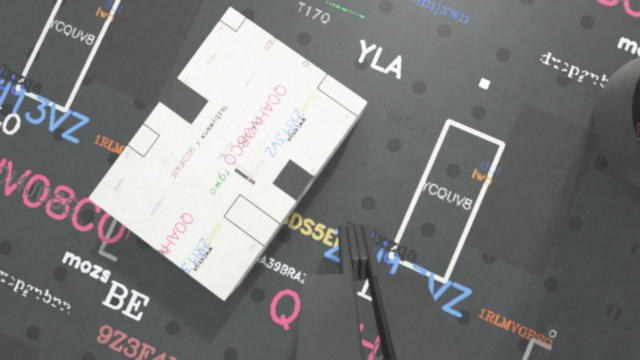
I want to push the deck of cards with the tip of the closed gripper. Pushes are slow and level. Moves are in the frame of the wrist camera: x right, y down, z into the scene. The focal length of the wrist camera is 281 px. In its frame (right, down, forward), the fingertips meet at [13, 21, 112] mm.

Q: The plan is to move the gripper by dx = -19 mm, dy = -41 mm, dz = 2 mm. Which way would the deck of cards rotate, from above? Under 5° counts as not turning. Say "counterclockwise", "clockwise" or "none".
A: counterclockwise
